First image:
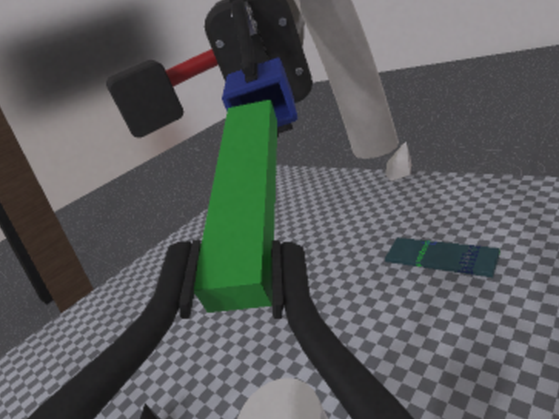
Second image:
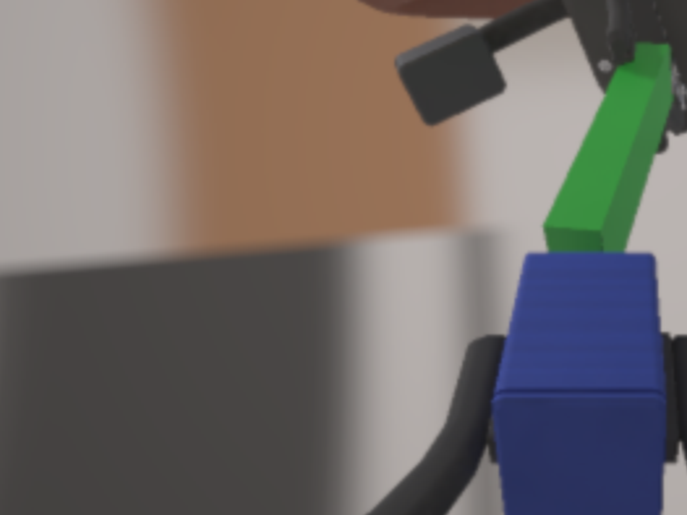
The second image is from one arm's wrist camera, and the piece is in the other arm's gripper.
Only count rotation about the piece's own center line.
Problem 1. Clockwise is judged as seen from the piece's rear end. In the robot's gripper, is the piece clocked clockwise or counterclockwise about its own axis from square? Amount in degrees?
counterclockwise, 16°
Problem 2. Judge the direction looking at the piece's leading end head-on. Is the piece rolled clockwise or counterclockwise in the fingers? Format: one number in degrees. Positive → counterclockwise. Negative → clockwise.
-16
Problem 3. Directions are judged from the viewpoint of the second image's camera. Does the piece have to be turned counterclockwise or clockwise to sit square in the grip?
counterclockwise
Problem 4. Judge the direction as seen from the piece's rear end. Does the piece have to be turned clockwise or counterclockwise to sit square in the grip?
clockwise
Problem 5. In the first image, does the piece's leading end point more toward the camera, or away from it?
away
